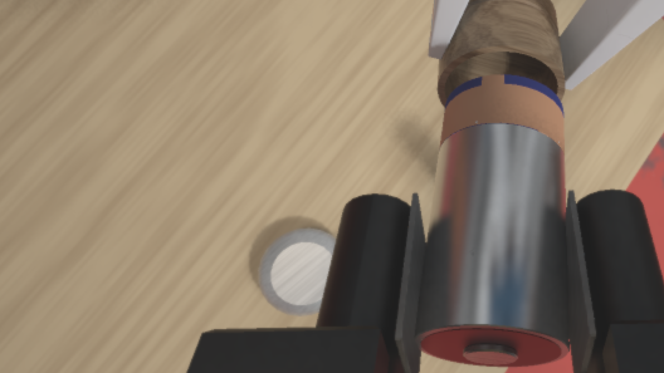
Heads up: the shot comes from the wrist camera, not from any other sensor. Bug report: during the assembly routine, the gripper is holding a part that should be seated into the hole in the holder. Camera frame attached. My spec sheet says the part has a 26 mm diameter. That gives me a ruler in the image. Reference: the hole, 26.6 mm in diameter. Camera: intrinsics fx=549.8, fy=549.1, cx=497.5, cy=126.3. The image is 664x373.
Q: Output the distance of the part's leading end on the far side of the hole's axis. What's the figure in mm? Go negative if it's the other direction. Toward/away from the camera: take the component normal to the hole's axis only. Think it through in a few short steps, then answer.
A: Tip at [504, 112], hole at [501, 91]
Gap along the axis ≈ 9.2 mm
Pushed straight in, it lands at [503, 80]
Its miss has a component of 10.2 px toward the camera
Scale that way ≈ 2.8 px/mm
Offset = 10.2 / 2.8 = 3.6 mm
So: -3.6
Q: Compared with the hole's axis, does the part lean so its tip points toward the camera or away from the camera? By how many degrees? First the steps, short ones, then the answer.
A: Tip at [504, 112]
50 mm back along its center line: [491, 350]
If it were straight, that would be at [513, 349]
The difference has a component of 0.3 px away from the camera
At about 1.6 px/mm, that's 0.3 / 1.6 = 0.2 mm
Its tail end leans asin(0.2 / 50) = 0° that way
So: 0 degrees
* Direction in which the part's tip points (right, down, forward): [0.05, -0.81, 0.59]
